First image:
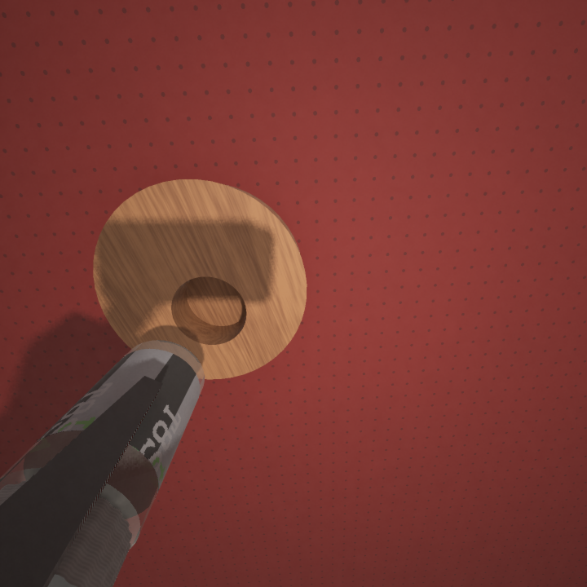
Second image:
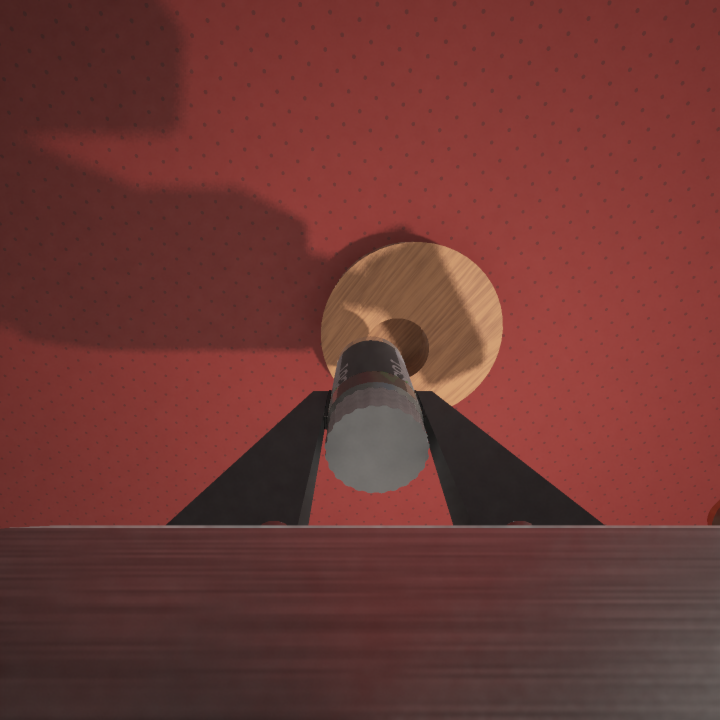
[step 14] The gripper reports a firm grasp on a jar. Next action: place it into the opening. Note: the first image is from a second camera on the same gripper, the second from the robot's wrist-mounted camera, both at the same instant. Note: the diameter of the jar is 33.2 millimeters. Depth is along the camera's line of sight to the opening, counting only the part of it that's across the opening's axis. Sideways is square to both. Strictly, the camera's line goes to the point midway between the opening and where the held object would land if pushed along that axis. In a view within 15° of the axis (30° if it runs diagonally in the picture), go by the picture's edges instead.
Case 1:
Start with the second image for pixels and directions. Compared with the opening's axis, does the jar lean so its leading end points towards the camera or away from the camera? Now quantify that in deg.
0 degrees
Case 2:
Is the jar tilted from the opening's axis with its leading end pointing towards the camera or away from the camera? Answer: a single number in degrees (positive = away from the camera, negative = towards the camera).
0
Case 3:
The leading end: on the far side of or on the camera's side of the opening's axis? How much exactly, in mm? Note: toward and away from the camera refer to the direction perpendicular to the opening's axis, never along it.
camera's side, 5.7 mm
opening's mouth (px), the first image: (209, 312)
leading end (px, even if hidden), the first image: (165, 372)
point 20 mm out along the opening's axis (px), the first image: (197, 330)
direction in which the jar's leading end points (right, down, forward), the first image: [-0.03, -0.33, 0.94]
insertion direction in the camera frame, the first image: [-0.03, -0.33, 0.94]
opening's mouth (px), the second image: (396, 350)
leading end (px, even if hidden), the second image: (370, 367)
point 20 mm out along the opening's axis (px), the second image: (400, 362)
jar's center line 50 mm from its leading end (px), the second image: (374, 419)
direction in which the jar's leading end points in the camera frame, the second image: [0.00, -0.35, 0.94]
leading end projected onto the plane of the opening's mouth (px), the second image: (368, 346)
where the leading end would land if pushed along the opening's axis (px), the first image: (192, 334)
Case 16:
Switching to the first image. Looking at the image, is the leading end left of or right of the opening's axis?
left
